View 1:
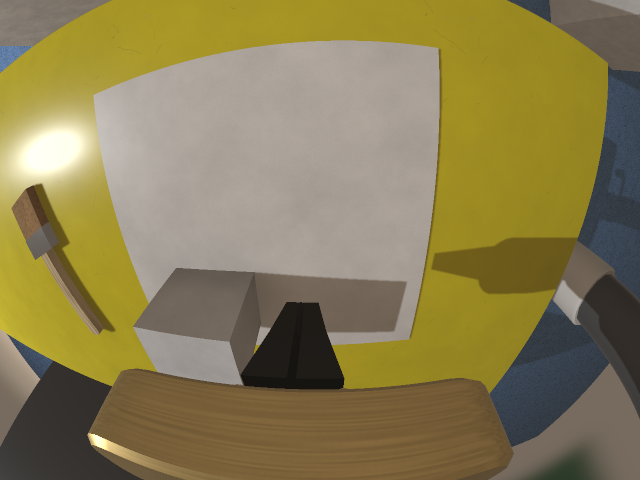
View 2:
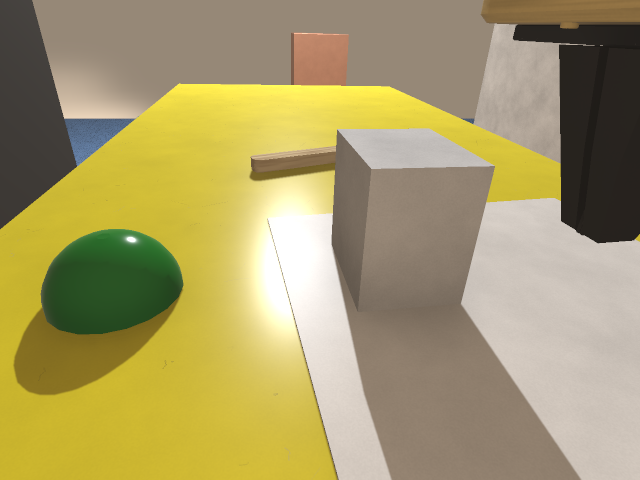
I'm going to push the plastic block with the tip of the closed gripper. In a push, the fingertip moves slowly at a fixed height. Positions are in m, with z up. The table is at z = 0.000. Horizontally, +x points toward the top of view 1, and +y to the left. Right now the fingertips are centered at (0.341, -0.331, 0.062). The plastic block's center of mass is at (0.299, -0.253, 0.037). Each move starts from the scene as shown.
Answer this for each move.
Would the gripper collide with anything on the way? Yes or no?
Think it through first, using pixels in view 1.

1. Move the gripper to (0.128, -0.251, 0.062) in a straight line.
Path of the gripper's tip: (303, 311) to (241, 441)
Height above the table: 0.062 m to 0.062 m
Nothing is in the way.
Answer: No

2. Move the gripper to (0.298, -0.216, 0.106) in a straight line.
Path of the gripper's tip: (303, 311) to (127, 390)
Height above the table: 0.062 m to 0.106 m
Nothing is in the way.
Answer: No
